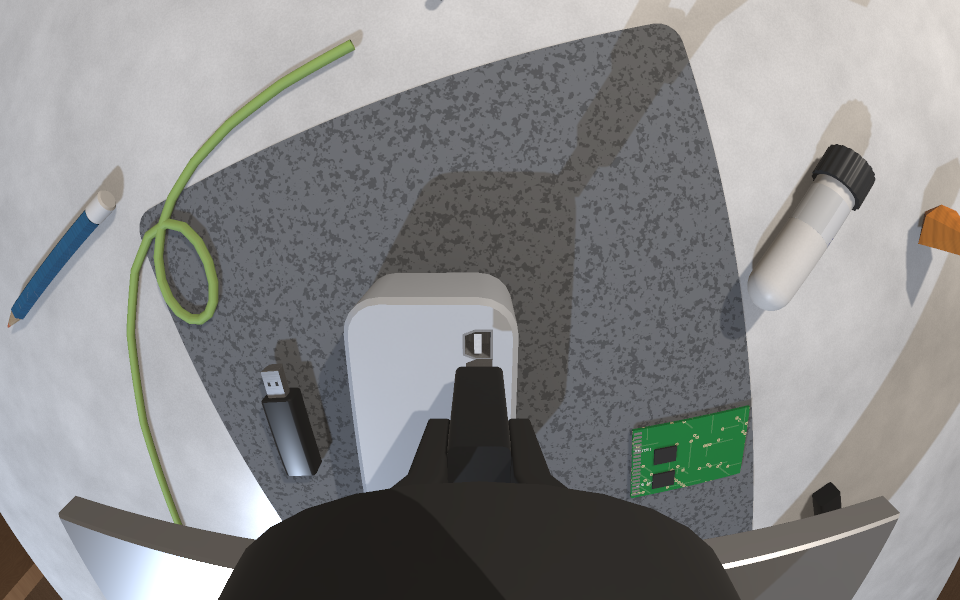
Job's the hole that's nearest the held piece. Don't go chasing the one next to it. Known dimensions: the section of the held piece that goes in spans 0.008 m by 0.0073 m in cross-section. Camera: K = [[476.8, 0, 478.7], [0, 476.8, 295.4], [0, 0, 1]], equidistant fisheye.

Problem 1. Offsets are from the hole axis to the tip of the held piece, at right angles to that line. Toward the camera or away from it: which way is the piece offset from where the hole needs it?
Away
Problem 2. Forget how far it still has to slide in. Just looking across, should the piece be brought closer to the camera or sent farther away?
closer
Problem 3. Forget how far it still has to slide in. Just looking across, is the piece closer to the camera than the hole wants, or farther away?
farther away
